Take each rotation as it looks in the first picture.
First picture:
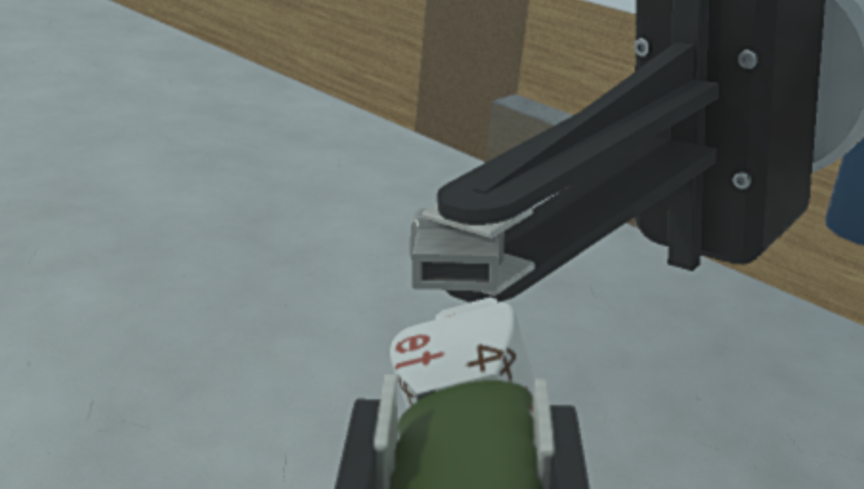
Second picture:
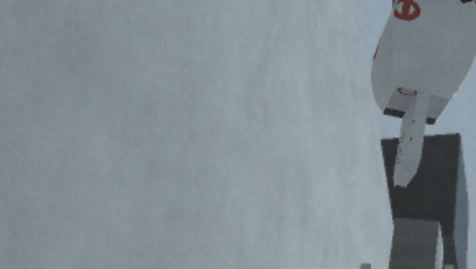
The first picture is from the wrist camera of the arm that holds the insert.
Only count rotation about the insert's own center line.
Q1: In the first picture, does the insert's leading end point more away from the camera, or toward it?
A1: Away
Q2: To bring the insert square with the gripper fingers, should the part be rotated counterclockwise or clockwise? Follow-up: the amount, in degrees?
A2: 18 deg clockwise
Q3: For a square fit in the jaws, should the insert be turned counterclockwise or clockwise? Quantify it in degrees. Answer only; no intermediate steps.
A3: 18 deg clockwise
